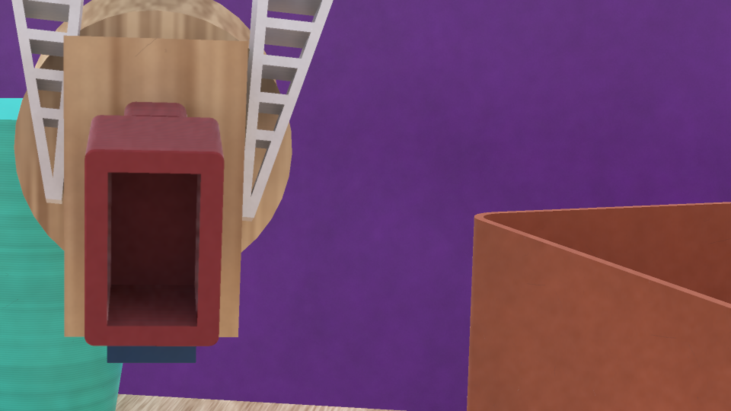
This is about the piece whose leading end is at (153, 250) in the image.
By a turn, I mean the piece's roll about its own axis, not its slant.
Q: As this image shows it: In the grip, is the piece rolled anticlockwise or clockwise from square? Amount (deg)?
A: anticlockwise, 4.6°
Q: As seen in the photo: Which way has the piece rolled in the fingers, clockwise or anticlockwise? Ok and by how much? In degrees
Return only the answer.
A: anticlockwise, 4.6°
